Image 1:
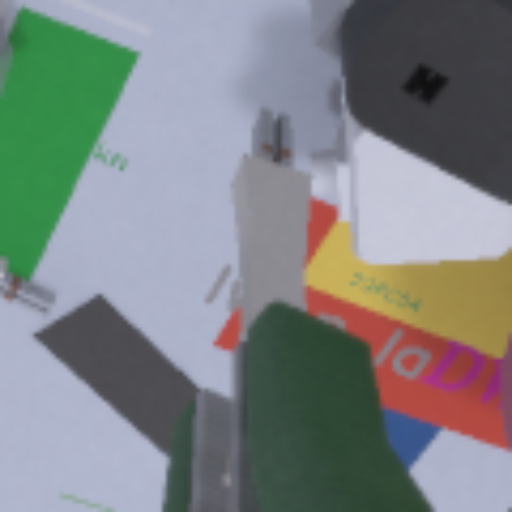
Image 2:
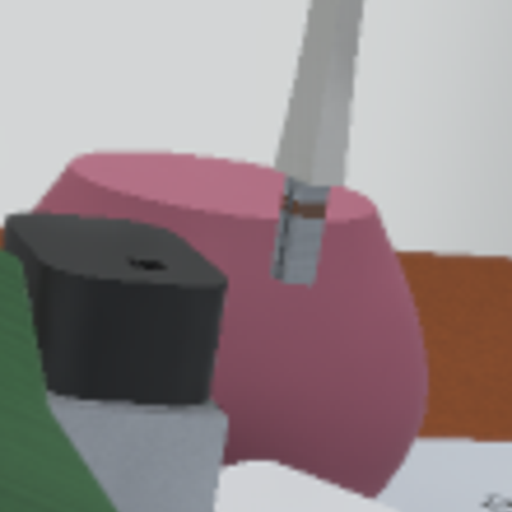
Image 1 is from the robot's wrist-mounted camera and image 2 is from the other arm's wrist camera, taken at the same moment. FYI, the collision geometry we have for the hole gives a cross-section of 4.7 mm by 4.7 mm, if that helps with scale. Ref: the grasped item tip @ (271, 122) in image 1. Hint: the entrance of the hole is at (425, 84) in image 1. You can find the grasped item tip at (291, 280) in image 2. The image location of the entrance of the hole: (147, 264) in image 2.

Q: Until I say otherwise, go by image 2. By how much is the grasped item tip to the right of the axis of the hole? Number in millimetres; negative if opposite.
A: 19.0
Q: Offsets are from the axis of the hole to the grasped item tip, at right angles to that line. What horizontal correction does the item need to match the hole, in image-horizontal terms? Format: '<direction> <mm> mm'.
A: left 19.0 mm
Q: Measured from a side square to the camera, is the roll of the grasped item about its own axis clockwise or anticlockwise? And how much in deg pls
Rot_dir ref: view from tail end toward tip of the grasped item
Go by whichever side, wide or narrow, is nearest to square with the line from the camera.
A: Unclear from this view: probably between 25° clockwise and 41° anticlockwise. A closer look or another angle would help.
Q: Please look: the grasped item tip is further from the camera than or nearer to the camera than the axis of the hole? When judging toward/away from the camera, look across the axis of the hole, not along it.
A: nearer
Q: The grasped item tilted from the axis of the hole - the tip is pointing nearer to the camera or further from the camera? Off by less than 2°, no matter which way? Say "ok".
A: ok
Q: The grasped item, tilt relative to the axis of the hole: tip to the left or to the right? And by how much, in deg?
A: 0°
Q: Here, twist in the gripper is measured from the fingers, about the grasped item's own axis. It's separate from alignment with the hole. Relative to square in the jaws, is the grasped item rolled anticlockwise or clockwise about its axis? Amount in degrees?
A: Can't tell exactly from this view: somewhere between 11° clockwise and 26° anticlockwise. A closer look or another angle would help.
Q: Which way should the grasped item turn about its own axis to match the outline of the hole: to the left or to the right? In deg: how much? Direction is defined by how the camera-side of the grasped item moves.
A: Hard to tell from this view: probably between 44° left and 6° left. A closer look or another angle would help.
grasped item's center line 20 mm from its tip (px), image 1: (272, 208)
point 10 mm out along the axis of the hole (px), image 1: (432, 123)
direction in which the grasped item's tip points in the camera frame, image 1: [0.00, -0.63, 0.77]
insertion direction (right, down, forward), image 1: [0.00, -0.63, 0.77]
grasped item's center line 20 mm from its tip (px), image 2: (316, 129)
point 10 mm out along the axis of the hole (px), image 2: (157, 193)
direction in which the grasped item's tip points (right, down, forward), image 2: [-0.11, 0.97, 0.20]
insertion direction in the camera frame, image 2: [-0.11, 0.97, 0.20]
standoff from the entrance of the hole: 3.2 mm
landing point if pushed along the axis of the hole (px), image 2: (287, 304)
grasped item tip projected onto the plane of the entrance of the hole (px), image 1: (271, 110)
